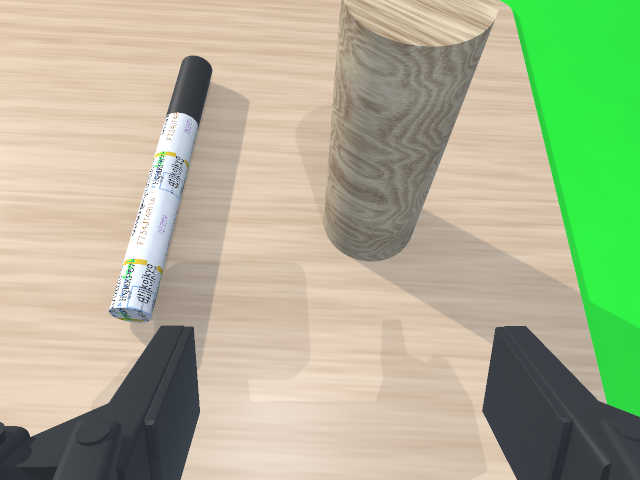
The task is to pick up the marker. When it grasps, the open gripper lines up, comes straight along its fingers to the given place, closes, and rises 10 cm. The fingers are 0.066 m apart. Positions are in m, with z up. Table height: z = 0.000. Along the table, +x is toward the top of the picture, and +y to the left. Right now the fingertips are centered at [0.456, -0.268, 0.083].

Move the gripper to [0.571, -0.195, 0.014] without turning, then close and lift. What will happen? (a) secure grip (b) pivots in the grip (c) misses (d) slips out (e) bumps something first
a
